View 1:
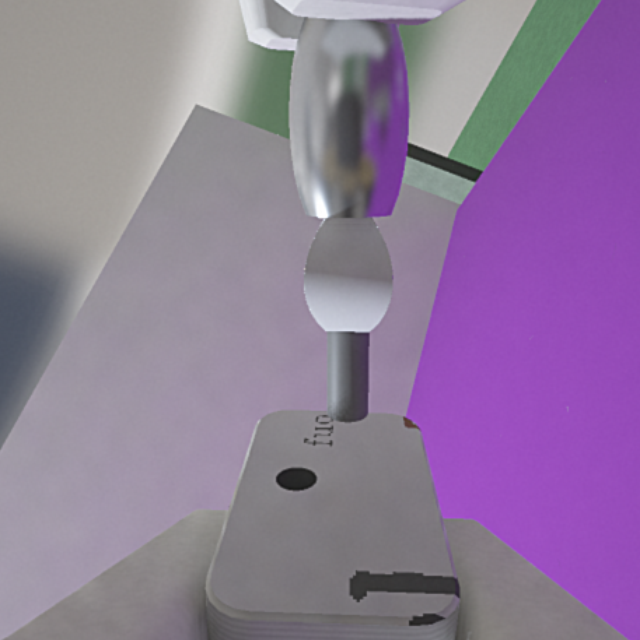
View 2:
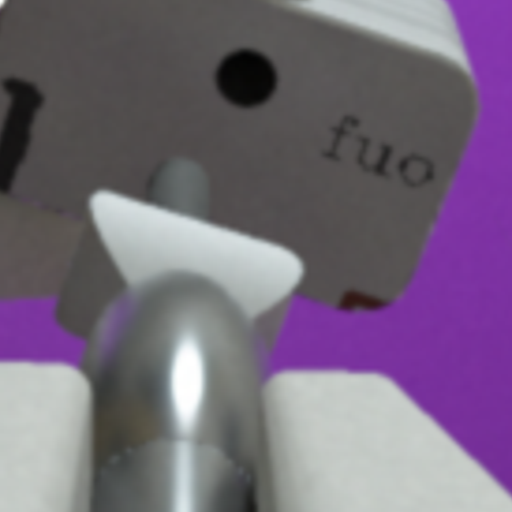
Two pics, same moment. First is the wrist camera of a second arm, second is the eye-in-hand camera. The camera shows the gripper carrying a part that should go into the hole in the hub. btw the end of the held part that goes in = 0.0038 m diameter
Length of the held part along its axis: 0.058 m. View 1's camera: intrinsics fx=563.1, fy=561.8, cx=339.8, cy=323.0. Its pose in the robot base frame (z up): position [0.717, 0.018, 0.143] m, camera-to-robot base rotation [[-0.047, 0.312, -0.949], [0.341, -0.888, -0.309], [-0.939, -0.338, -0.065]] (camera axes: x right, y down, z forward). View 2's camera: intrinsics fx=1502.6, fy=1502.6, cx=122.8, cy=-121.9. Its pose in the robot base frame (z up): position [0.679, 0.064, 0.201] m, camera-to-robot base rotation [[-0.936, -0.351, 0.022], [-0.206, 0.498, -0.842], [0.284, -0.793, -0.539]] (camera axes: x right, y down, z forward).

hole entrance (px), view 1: [296, 478]
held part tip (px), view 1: [347, 414]
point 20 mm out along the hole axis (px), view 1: [298, 286]
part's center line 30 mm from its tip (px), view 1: [349, 58]
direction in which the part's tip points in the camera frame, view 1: [0.00, 0.97, 0.26]
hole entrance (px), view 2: [246, 78]
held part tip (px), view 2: [178, 185]
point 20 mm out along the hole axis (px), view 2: [235, 210]
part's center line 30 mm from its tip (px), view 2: [173, 477]
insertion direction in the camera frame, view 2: [0.11, -0.23, 0.97]
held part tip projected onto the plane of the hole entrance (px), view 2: [188, 130]
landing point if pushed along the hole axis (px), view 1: [344, 495]
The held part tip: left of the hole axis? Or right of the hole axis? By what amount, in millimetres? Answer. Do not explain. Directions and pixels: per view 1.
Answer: right, 4.8 mm
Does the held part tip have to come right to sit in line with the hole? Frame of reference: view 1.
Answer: no
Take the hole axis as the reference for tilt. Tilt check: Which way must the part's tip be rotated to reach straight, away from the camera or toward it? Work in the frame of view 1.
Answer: The tip must be rotated 3° away from the camera.
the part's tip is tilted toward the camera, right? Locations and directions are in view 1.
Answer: yes
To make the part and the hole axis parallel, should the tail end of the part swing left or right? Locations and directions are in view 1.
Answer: right
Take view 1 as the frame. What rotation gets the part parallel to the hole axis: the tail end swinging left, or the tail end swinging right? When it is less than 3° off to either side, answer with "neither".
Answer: neither
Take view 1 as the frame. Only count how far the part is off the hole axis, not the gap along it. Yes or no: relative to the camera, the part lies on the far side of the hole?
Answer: No
